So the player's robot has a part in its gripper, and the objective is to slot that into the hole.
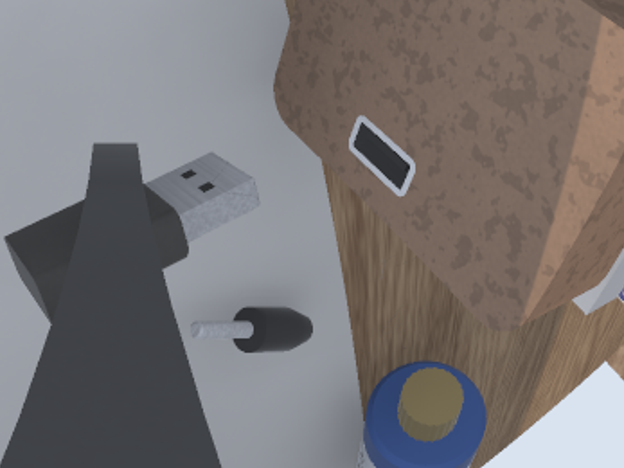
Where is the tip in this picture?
[236, 177]
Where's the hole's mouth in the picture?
[381, 155]
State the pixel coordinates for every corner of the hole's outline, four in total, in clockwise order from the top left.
[361, 121], [411, 166], [400, 190], [352, 145]
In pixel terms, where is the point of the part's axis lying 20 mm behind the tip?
[109, 239]
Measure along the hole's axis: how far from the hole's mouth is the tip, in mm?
29.8 mm
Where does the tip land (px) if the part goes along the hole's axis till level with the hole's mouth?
[382, 145]
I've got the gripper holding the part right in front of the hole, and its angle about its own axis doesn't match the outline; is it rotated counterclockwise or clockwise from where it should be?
It's rotated 20° counterclockwise from where it should be.
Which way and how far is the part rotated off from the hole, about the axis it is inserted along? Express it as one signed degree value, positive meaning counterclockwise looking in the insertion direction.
+20°
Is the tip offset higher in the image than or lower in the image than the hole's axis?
higher
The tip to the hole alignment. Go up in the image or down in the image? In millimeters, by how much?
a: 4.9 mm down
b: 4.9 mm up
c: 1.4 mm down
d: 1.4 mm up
c
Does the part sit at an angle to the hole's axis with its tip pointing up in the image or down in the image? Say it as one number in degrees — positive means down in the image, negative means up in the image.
-13
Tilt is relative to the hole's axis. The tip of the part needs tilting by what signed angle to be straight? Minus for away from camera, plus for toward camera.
-14°
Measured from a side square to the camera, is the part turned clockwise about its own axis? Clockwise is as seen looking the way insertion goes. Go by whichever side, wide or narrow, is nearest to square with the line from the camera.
yes
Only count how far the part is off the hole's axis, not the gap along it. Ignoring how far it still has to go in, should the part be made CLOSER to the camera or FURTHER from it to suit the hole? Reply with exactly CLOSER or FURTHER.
FURTHER
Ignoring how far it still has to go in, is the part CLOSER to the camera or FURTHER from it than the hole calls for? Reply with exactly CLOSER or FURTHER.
CLOSER
